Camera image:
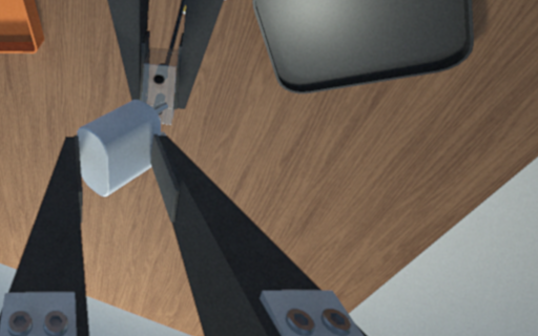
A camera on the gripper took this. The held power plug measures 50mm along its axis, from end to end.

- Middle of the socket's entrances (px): [158, 95]
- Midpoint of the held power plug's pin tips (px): [164, 120]
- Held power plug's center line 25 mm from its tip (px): [131, 139]
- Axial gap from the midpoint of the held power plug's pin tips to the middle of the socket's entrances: 6.8 mm
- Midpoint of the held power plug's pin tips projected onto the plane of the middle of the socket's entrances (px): [166, 113]
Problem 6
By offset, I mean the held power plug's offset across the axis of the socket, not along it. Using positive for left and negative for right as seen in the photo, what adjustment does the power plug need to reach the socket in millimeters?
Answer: +6.6 mm
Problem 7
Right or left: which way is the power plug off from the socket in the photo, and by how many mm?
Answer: Right, 6.6 mm
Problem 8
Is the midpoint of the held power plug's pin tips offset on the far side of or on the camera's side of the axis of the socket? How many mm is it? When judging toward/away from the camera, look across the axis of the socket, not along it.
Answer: 9.8 mm to the far side
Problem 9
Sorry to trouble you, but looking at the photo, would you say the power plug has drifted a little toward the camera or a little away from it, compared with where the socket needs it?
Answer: away
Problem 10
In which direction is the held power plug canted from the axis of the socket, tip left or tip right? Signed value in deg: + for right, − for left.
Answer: 32.4
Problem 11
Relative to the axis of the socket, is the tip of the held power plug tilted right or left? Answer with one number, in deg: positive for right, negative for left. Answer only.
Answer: 32.4
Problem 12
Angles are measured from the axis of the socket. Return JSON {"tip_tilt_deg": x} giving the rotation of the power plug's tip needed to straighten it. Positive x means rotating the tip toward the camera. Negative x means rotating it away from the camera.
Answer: {"tip_tilt_deg": -8.0}
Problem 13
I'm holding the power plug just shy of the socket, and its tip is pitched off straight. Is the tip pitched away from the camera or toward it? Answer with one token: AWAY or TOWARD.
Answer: TOWARD
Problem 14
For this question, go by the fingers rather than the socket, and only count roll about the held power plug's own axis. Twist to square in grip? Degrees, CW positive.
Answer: +7.4°
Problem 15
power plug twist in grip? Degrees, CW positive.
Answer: -7.4°
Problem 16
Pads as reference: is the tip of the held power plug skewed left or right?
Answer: Right
